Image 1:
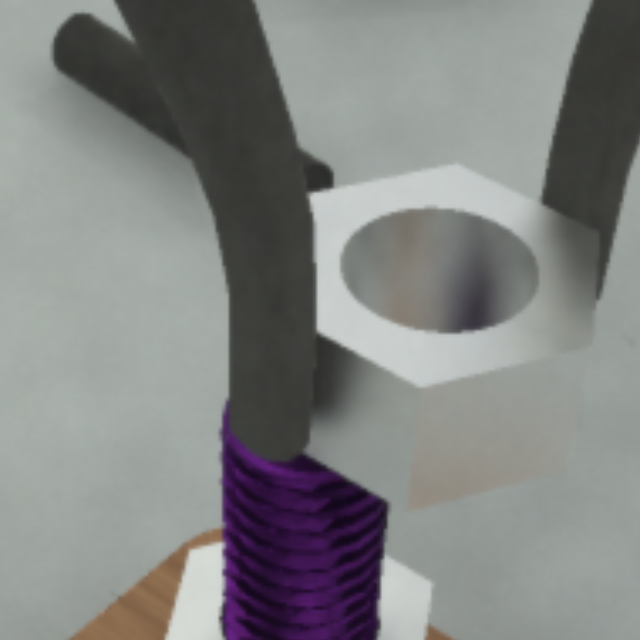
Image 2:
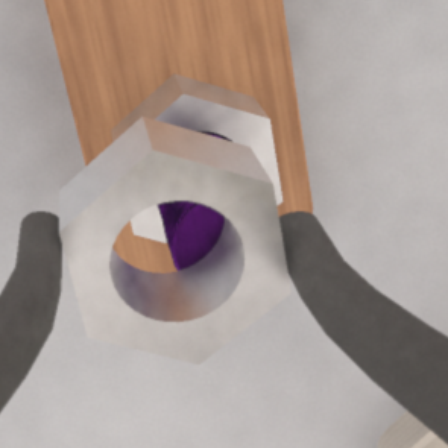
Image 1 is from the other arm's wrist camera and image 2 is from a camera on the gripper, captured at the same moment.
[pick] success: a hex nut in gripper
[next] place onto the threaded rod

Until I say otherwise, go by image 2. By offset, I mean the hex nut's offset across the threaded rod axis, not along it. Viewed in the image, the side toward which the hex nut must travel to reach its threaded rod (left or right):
Right

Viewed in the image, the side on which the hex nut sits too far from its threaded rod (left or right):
Left

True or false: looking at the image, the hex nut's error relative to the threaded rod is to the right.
False

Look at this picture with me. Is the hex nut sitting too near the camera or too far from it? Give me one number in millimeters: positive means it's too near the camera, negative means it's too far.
+9.6 mm

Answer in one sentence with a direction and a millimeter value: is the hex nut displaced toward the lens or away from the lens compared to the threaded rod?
It is displaced 9.6 mm toward the lens.

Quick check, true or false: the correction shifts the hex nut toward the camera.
False
